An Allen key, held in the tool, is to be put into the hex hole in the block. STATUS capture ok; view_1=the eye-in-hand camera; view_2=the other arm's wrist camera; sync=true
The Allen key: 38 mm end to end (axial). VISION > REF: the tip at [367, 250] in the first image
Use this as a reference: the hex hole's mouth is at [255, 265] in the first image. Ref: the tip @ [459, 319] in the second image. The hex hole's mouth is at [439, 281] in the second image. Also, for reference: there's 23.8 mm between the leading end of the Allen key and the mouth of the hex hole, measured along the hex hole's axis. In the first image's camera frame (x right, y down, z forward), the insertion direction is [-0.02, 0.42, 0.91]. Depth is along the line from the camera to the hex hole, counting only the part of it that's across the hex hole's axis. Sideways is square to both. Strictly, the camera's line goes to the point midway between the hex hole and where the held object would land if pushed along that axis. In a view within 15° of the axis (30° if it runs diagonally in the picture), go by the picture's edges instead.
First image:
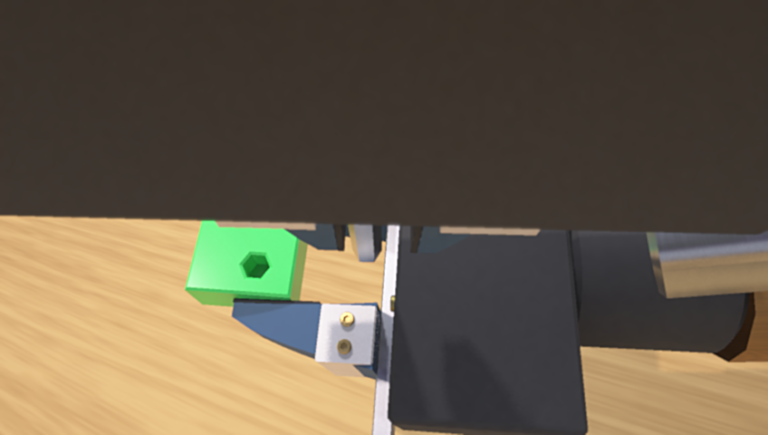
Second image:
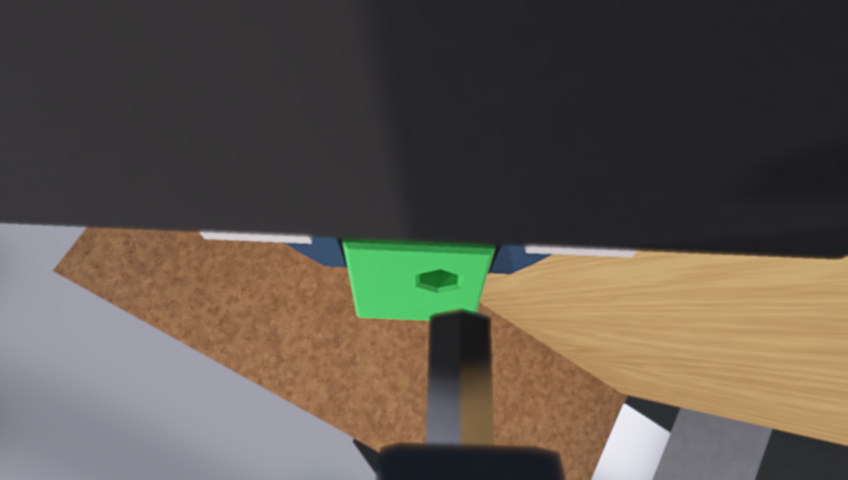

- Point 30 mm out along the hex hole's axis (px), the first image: [231, 229]
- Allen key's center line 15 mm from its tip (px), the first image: [365, 229]
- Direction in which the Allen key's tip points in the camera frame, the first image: [0.00, 0.42, 0.91]
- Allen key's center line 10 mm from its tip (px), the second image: [459, 401]
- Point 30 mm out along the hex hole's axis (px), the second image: [435, 434]
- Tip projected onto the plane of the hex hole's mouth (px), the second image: [459, 167]
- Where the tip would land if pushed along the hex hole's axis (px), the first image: [368, 276]
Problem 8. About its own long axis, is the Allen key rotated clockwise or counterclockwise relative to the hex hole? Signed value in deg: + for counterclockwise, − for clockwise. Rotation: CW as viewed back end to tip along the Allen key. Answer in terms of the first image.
3.0
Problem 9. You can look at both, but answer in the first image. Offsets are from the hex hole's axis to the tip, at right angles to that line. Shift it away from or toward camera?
Away
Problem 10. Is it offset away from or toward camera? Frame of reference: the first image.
Toward
